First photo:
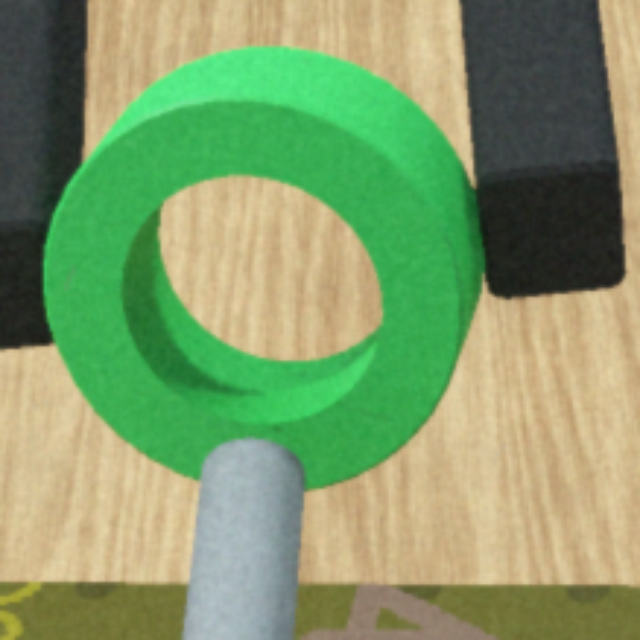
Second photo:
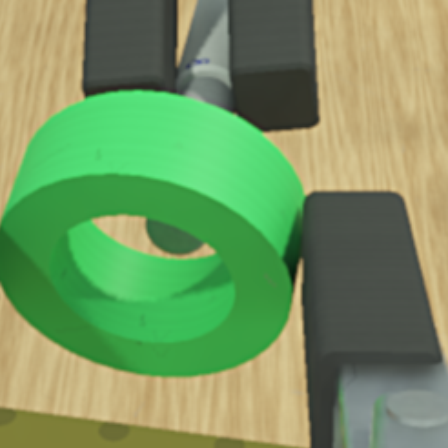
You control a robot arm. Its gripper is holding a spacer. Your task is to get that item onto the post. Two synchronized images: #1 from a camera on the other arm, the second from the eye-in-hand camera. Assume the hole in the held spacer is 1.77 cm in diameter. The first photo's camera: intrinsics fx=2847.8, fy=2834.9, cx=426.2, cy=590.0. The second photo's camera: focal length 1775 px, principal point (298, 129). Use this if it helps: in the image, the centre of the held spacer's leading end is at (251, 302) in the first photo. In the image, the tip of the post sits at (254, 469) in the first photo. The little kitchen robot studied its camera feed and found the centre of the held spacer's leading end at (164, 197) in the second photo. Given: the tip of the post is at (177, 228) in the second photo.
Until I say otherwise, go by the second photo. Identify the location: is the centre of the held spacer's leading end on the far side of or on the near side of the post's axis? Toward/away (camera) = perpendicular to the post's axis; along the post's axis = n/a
Near side
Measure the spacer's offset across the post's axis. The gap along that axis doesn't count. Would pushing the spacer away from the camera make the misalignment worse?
No
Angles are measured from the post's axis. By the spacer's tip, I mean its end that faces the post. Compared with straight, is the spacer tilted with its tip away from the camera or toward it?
It's tilted with its tip toward the camera.
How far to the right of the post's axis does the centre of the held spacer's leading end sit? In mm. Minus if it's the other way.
-2.0
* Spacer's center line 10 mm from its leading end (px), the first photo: (280, 250)
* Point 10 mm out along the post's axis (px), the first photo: (263, 368)
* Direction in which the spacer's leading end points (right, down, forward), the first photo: [-0.15, 0.46, -0.88]
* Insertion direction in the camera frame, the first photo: [-0.03, 0.73, -0.68]
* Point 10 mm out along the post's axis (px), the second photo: (166, 274)
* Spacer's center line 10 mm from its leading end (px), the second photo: (144, 272)
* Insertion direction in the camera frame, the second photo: [0.04, -0.40, 0.91]
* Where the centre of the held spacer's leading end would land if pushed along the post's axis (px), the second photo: (173, 162)
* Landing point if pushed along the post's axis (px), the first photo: (242, 385)
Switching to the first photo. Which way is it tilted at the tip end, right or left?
left
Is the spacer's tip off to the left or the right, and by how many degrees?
The left, 9°
